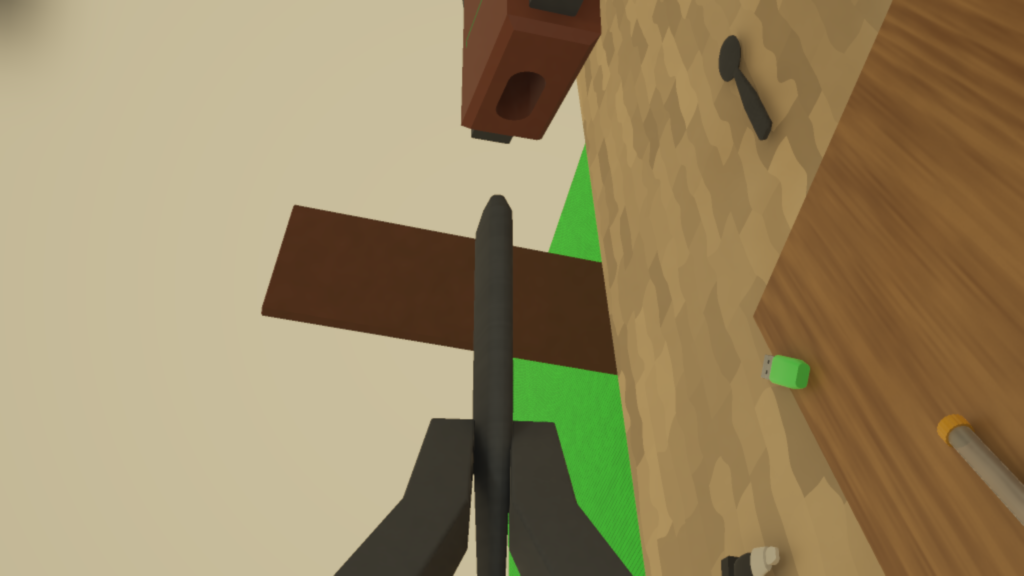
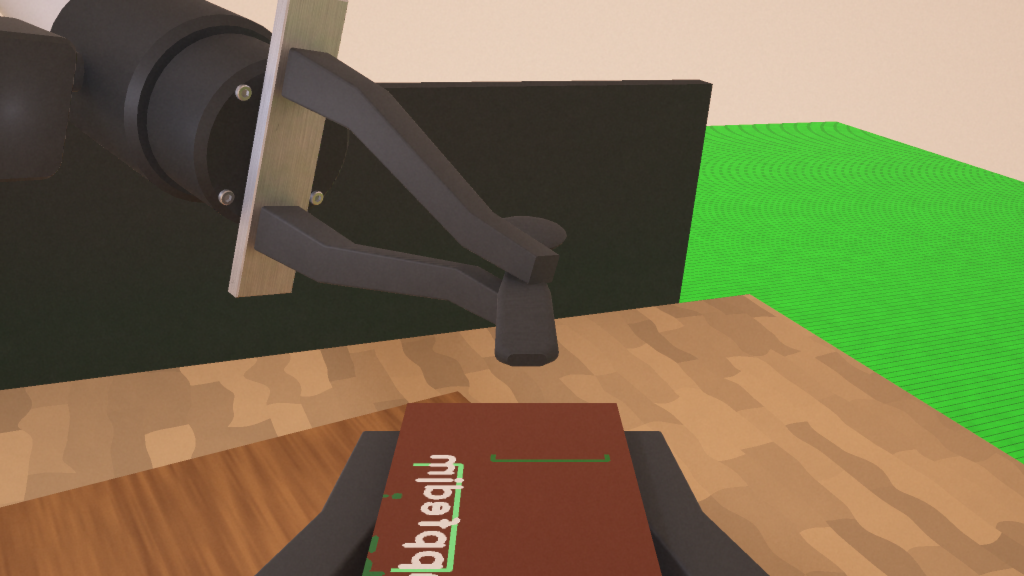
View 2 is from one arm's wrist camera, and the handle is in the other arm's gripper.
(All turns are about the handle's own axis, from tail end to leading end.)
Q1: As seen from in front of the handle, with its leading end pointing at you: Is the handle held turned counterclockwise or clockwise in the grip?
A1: Counterclockwise
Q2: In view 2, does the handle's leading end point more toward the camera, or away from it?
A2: Toward
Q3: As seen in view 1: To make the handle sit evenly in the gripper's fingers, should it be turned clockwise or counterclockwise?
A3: Counterclockwise
